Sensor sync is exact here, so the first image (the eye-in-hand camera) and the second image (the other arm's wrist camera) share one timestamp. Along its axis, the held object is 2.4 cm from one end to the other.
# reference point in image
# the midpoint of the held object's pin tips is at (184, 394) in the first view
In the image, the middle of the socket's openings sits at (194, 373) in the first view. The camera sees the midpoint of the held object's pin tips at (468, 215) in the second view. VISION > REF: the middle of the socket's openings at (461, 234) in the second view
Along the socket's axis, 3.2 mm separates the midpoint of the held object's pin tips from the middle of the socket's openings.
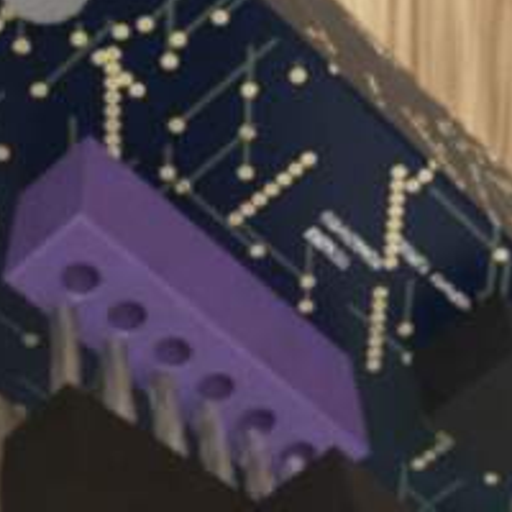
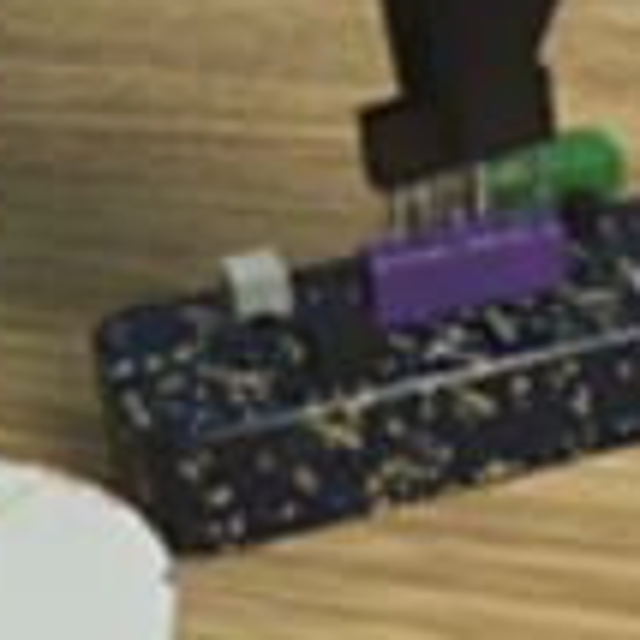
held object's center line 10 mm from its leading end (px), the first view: (203, 505)
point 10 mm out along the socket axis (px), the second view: (460, 180)
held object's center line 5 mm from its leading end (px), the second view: (465, 189)
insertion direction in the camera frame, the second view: [-0.01, 0.83, 0.56]
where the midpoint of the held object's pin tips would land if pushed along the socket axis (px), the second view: (468, 233)
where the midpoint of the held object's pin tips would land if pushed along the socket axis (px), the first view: (183, 364)
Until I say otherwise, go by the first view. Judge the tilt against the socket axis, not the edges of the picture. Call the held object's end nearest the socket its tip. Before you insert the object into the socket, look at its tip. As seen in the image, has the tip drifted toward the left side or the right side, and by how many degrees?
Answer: The left side, 6 degrees
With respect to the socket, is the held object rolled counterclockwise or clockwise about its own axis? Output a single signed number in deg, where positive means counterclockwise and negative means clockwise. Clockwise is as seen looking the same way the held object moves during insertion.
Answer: 1
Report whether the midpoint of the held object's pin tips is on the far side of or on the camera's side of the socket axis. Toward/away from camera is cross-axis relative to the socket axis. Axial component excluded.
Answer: camera's side
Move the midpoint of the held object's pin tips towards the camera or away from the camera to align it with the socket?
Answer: away
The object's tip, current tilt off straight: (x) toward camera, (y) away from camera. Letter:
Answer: x
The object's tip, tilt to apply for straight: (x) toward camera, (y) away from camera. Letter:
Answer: y
